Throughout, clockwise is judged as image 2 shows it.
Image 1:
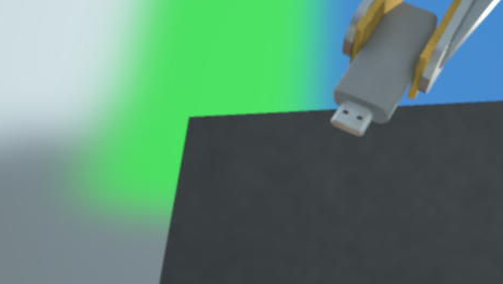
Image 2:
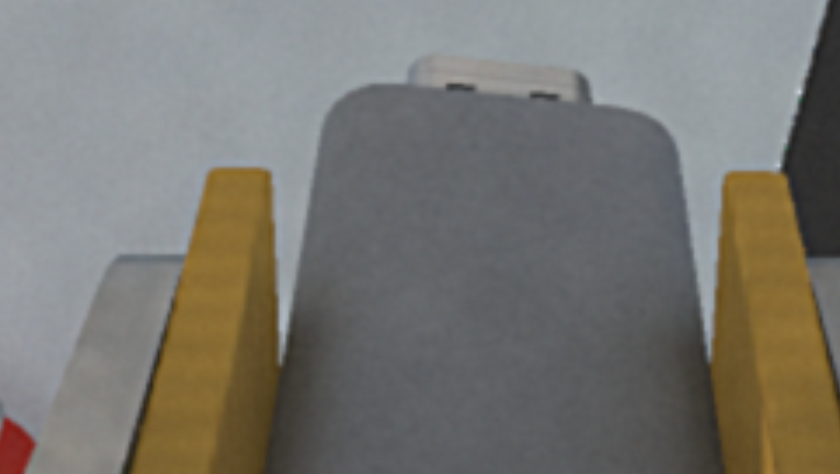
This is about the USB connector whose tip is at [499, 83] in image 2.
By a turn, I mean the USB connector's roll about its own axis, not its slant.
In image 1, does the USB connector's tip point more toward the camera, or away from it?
toward
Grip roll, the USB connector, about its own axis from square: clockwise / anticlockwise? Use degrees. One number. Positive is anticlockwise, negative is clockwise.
-6
